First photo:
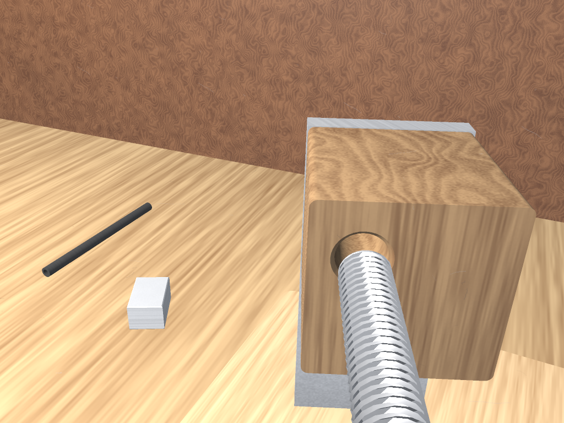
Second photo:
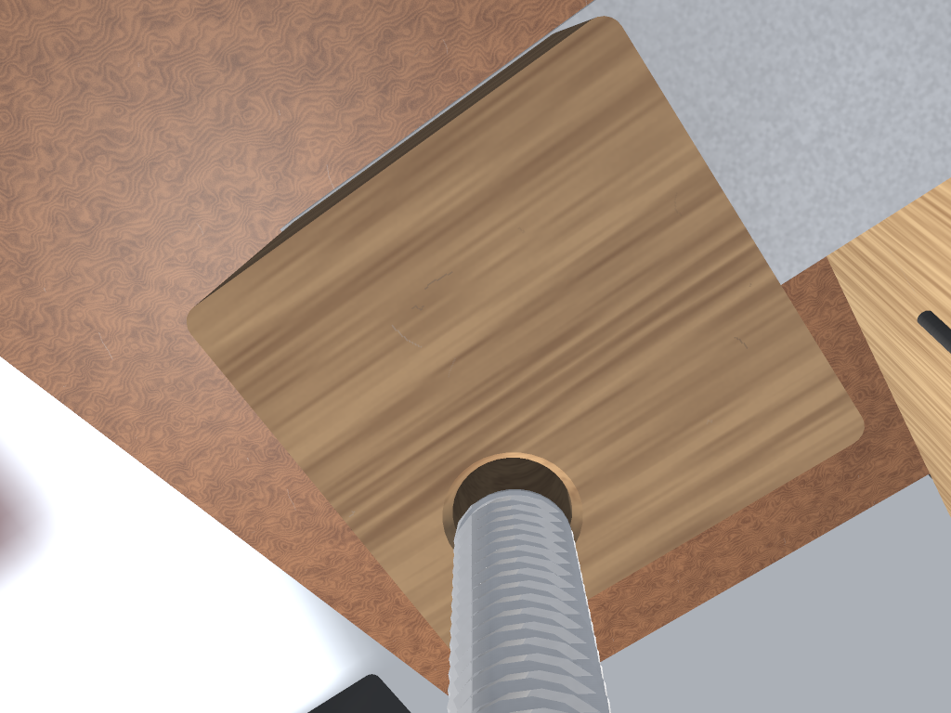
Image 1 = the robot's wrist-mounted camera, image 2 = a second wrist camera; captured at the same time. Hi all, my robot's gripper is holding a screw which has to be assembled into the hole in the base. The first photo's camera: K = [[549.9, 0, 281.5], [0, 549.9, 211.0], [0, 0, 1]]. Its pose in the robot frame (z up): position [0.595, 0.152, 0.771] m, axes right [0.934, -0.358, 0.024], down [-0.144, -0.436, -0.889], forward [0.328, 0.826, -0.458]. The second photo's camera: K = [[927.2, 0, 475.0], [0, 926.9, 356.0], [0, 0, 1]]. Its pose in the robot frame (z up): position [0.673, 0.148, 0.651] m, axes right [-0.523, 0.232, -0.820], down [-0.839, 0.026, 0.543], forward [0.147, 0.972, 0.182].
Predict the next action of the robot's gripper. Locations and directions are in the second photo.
It's lined up and straight, so push it straight in.
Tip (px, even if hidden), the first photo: (364, 271)
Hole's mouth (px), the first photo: (362, 259)
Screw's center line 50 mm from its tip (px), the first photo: (387, 404)
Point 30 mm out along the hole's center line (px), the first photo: (373, 322)
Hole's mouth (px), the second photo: (512, 517)
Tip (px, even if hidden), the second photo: (514, 540)
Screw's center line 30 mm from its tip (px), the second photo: (526, 684)
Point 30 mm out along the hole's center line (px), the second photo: (520, 647)
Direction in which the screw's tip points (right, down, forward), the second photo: [0.00, -0.29, 0.96]
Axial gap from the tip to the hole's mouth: 7 mm
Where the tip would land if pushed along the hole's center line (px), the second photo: (512, 517)
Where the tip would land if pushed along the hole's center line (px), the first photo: (362, 259)
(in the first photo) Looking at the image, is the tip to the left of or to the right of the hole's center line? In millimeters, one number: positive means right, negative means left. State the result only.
0
